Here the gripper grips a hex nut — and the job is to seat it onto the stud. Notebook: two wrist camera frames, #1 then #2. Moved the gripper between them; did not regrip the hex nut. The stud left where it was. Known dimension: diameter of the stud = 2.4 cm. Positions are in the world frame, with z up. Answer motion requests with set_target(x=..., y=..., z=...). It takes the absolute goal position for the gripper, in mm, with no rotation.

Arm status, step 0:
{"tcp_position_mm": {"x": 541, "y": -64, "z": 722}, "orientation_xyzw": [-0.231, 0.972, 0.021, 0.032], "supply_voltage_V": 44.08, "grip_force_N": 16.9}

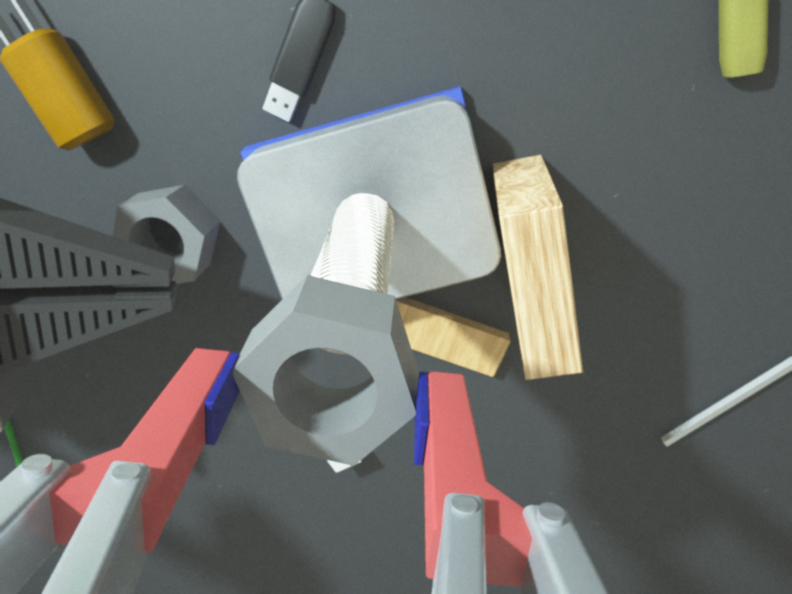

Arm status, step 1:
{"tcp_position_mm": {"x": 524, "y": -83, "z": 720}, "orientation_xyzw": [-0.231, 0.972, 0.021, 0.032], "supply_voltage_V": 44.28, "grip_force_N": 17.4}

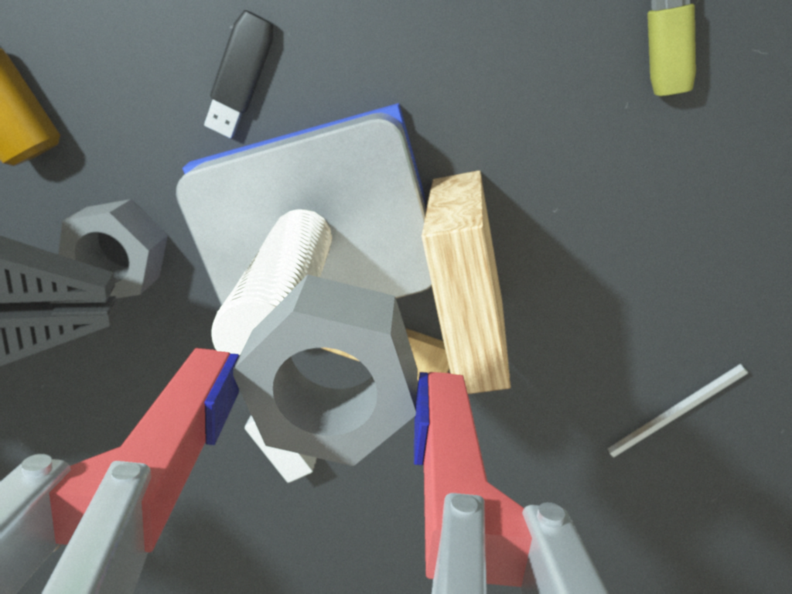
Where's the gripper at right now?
{"x": 524, "y": -83, "z": 720}
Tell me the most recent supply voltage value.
44.28 V
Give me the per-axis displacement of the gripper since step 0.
{"x": -17, "y": -19, "z": -2}
